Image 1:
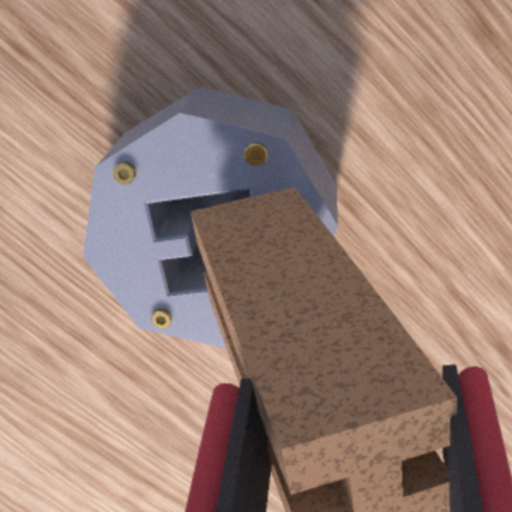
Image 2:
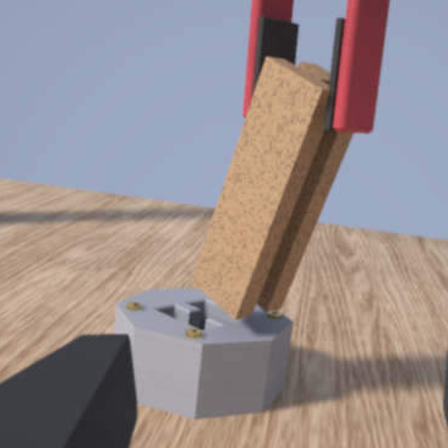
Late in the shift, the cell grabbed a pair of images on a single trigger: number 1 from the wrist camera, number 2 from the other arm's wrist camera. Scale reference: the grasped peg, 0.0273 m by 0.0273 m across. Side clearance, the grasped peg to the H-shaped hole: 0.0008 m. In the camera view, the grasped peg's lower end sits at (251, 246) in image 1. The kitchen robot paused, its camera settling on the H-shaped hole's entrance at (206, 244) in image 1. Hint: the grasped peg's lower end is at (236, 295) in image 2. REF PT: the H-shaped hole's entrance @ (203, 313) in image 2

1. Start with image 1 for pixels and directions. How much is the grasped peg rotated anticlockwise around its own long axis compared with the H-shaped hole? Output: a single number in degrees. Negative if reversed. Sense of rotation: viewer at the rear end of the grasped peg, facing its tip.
0
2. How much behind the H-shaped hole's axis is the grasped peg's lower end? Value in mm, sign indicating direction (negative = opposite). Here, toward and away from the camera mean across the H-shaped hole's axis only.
-9
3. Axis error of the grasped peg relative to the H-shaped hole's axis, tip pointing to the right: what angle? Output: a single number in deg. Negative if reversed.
-17
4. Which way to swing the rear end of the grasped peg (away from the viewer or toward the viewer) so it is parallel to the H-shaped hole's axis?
away
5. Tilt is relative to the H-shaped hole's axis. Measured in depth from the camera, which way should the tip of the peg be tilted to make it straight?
Toward the camera
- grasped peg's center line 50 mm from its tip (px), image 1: (302, 345)
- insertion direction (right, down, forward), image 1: [-0.02, -0.63, 0.78]
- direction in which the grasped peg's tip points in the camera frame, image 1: [-0.33, -0.59, 0.74]
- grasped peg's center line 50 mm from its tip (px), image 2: (277, 185)
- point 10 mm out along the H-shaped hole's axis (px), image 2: (206, 290)
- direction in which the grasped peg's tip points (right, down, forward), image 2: [-0.34, 0.82, 0.46]
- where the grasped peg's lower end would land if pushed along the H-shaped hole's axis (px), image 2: (233, 322)
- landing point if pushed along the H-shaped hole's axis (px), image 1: (255, 227)
